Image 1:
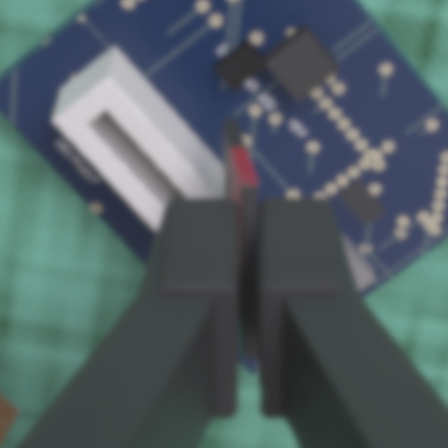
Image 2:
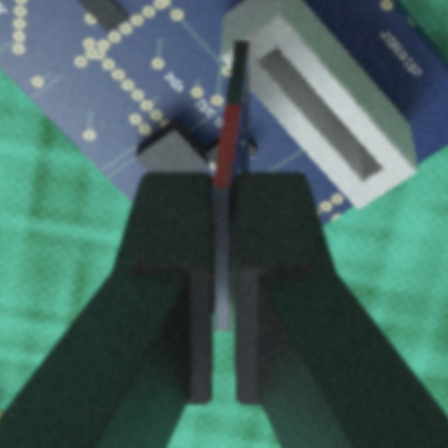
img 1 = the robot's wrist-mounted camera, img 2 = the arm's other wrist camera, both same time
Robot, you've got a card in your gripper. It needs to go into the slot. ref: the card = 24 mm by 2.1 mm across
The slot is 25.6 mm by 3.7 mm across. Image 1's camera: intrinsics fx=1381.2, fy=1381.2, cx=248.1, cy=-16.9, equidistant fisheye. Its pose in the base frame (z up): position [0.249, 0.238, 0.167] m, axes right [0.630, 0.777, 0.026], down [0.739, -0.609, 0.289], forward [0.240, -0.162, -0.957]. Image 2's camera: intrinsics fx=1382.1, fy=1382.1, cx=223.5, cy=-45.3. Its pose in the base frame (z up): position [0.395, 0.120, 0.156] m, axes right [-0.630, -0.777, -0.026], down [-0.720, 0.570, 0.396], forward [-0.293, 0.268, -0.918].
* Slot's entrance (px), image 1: (153, 179)
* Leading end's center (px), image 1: (230, 196)
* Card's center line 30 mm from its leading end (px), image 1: (249, 269)
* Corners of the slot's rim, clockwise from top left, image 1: (87, 125), (106, 110), (217, 231), (198, 245)
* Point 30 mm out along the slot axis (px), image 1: (144, 276)
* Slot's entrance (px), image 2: (321, 115)
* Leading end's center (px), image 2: (242, 108)
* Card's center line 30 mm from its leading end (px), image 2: (223, 252)
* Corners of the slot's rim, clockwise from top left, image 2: (256, 61), (276, 47), (383, 168), (363, 181)
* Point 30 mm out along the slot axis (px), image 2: (330, 235)
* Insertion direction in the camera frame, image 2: [0.03, -0.40, 0.92]
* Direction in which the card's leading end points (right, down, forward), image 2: [0.09, -0.51, 0.86]
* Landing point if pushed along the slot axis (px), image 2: (242, 102)
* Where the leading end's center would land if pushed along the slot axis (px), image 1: (230, 191)

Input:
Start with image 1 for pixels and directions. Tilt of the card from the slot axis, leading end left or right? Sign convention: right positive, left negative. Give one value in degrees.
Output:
-3

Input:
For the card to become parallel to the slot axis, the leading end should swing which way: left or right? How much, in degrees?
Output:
Right, 3 degrees

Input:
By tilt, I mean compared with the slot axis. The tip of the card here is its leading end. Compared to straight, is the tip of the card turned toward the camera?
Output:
No

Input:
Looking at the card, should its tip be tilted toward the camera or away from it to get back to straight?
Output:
toward

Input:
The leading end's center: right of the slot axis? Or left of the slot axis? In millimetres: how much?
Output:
Right, 11.6 mm

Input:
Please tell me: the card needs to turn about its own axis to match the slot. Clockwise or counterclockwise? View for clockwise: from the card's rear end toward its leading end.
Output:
Counterclockwise

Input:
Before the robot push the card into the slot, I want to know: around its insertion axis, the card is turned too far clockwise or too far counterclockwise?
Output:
Too far clockwise

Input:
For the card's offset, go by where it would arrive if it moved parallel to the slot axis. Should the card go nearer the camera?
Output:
Yes

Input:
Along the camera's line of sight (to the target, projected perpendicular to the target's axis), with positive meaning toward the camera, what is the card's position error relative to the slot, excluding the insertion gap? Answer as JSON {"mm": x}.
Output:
{"mm": -1.6}

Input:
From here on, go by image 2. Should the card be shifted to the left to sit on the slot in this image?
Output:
No

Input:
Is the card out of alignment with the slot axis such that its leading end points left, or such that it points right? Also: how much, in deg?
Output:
Right, 4 degrees

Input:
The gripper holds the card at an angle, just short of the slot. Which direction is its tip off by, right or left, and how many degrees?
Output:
Right, 4 degrees
